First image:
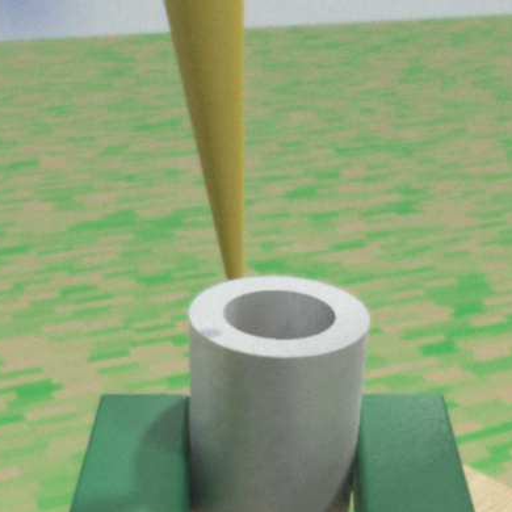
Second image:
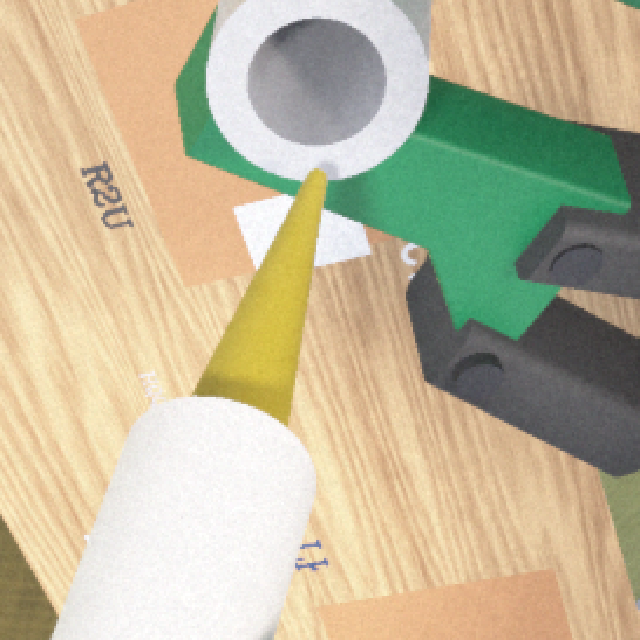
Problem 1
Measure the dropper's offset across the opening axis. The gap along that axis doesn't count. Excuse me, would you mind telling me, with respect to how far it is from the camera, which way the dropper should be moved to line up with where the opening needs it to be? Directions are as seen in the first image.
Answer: Farther from the camera
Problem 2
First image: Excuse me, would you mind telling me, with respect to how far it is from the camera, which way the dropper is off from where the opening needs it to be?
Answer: Too near the camera
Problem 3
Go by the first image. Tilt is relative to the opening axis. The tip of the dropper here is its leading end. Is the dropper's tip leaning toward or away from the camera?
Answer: It's leaning toward the camera.
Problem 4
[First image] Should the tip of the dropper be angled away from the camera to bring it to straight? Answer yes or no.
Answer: yes
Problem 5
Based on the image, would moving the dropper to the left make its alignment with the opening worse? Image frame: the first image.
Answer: Yes
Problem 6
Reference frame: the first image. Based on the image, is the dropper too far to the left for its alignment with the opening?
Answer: Yes
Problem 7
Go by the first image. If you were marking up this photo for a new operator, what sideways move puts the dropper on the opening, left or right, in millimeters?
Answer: Right, 3.9 mm
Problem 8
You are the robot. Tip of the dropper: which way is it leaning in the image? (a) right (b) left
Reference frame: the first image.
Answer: a
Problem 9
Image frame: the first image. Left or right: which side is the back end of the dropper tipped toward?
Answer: Left
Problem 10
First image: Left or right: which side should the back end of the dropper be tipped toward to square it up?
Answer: Right
